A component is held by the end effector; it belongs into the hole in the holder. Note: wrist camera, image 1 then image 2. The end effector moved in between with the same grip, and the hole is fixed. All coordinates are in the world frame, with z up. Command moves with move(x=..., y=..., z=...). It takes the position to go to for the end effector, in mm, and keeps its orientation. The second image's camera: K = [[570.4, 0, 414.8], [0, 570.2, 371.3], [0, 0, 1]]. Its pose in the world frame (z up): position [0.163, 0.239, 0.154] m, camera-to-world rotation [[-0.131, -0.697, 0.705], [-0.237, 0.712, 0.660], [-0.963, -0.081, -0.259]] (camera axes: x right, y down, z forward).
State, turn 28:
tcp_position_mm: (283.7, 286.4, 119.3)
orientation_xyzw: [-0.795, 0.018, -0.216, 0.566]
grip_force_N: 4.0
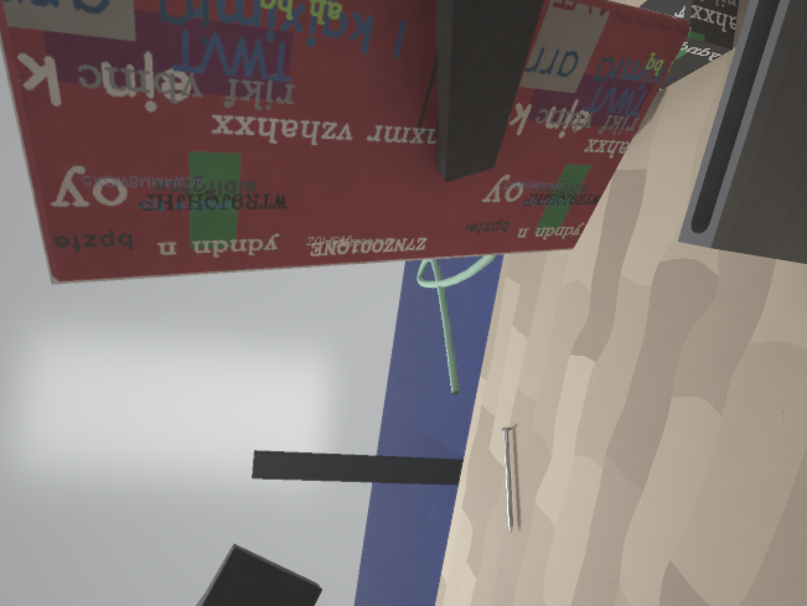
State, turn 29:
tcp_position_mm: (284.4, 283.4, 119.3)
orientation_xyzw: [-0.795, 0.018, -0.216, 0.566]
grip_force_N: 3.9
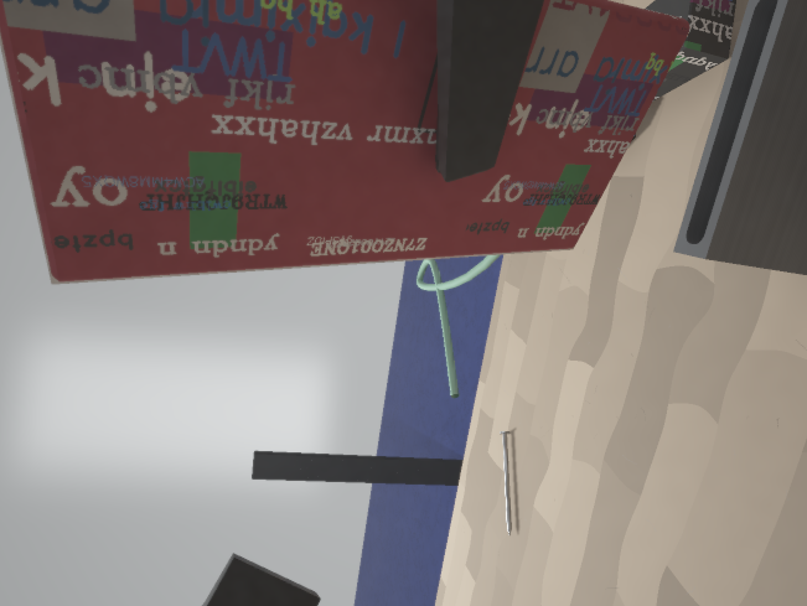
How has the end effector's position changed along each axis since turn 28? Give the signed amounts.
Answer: (0.7, -3.0, 0.0)

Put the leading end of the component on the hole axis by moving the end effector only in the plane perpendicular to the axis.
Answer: move(x=286.8, y=273.5, z=119.3)

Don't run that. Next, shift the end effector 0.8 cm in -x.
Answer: move(x=276.4, y=283.4, z=119.3)
